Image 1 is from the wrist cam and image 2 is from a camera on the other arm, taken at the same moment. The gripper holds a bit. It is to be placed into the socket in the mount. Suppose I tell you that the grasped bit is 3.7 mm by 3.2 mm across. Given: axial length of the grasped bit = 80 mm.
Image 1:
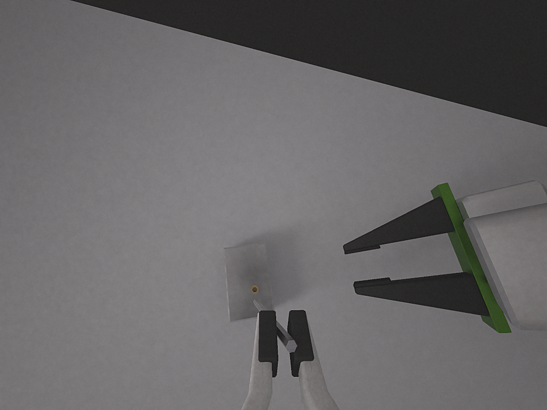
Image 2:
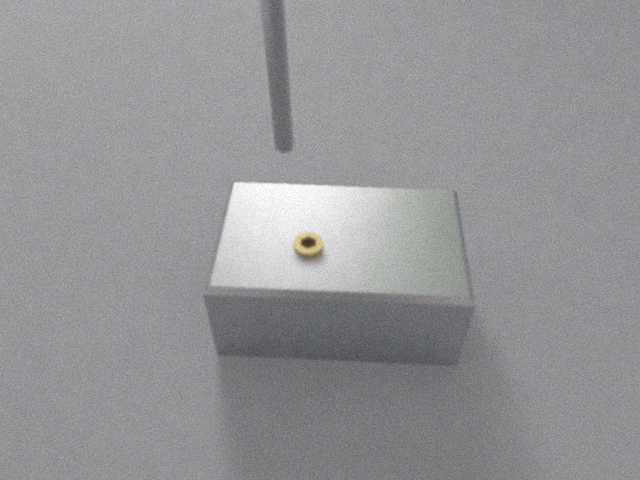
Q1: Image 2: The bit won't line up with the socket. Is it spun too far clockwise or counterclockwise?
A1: It's spun 7° too far clockwise.
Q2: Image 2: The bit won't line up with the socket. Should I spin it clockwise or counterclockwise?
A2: Spin it 7° counterclockwise.
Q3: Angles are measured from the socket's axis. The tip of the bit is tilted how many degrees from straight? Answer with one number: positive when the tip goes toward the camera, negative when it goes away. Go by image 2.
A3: -7°
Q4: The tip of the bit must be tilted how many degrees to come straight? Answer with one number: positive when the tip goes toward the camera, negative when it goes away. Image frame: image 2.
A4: +7°
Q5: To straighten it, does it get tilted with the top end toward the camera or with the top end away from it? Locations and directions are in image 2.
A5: Top away
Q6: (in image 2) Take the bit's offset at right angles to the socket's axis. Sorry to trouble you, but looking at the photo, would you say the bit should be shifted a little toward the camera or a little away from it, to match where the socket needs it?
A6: toward
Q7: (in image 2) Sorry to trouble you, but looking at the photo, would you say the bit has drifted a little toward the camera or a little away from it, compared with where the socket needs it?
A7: away
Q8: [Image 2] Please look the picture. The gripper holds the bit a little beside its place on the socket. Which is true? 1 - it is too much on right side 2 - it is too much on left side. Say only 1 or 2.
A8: 2
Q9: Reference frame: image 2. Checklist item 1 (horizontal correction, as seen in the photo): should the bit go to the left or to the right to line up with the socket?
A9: Right
